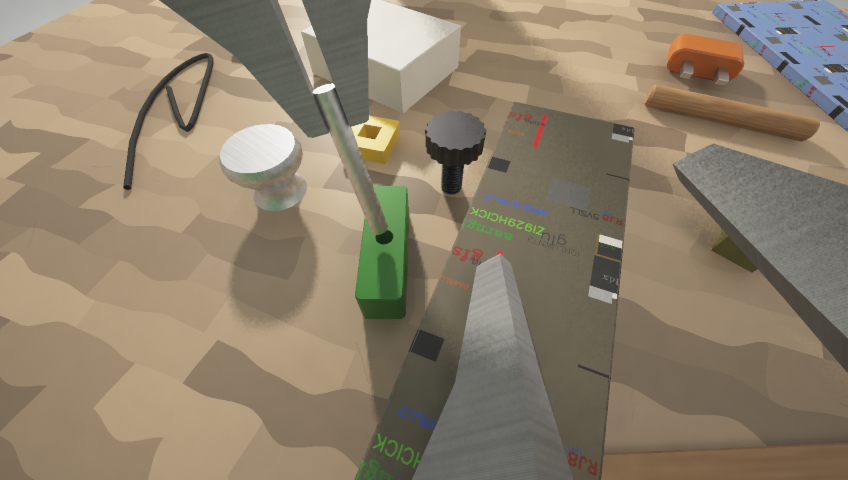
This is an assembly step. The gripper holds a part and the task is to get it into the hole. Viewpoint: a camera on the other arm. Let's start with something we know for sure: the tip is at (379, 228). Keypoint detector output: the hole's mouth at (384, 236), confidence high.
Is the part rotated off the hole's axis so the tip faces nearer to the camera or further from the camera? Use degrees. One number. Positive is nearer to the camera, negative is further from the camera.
15
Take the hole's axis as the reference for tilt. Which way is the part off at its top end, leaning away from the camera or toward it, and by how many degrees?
Away from the camera, 15°
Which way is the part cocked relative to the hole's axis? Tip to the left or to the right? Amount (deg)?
8° right
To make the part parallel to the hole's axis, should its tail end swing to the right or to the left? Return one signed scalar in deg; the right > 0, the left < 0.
8
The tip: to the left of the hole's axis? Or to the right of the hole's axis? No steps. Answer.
left
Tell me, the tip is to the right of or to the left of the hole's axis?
left
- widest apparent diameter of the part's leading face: 18 px
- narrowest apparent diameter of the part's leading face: 11 px
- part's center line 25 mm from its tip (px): (360, 179)
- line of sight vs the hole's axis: 35°
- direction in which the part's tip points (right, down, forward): [0.21, 0.72, 0.66]
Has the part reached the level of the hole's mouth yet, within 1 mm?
no
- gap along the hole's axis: 0.7 cm
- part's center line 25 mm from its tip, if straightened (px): (371, 188)
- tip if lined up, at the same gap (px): (382, 228)
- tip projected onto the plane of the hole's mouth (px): (381, 237)
